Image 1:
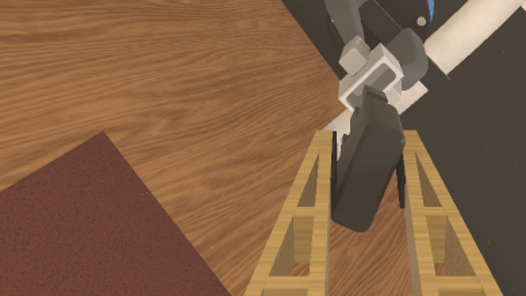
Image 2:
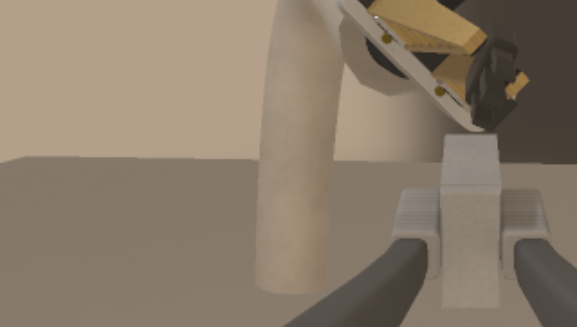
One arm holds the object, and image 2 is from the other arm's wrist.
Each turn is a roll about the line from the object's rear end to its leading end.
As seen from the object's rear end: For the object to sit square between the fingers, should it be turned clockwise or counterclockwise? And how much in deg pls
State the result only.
23° counterclockwise

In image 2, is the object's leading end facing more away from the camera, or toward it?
Toward
